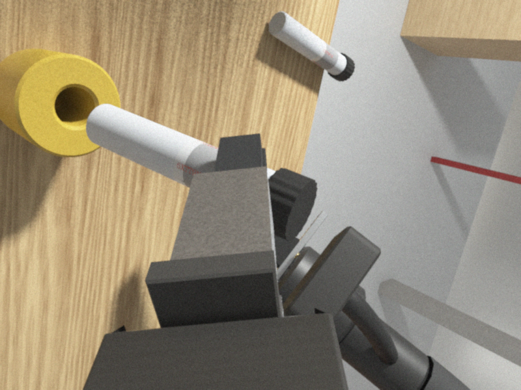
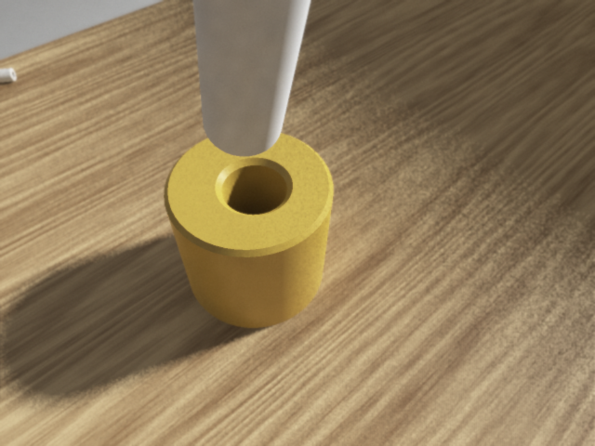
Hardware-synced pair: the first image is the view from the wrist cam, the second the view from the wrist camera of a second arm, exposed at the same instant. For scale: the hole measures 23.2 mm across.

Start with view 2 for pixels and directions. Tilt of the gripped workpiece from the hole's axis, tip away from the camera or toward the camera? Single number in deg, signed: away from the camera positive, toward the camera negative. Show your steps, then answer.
If it were straight, the gripped workpiece would be seen about 49° from end-on
It's seen about 31° from end-on
Its back end leans 49 - 31 = 18° toward the camera, so its tip points away from the camera
=> 18

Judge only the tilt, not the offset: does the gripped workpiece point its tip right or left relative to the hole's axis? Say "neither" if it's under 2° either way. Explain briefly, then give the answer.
Tip at [242, 123]
30 mm back along its center line: [247, 54]
If it were straight, that would be at [234, 26]
The difference has a component of 11.2 px right
At about 4.28 px/mm, that's 11.2 / 4.28 = 2.6 mm
Its back end leans asin(2.6 / 30) = 5° that way, so its tip points left
=> Left

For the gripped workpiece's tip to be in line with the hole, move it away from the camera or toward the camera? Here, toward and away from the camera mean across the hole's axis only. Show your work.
View 2: tip at [242, 123], hole at [254, 185]
View 1: tip at [102, 124], hole at [76, 107]
Let g be the gap along the axis, d the offset away from view 2's camera, and s the offset to the right in view 2
s ≈ -2.0 mm
In view 2 it looks 18.2 mm out along the axis: 0.66 g + 0.75 d + 0.01 s = 18.2
In view 1 it looks 14.6 mm out along the axis: 0.37 g - 0.88 d + 0.3 s = 14.6
Solving: g = 32.0 mm, d = -3.8 mm
=> Away
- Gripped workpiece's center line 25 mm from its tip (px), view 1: [136, 138]
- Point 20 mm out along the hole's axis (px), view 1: [90, 113]
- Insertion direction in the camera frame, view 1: [-0.68, -0.30, 0.67]
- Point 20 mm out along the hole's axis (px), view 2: [251, 143]
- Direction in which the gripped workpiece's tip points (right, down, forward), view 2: [-0.15, 0.32, 0.93]
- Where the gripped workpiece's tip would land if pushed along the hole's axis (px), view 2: [249, 194]
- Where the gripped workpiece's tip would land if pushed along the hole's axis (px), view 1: [79, 114]
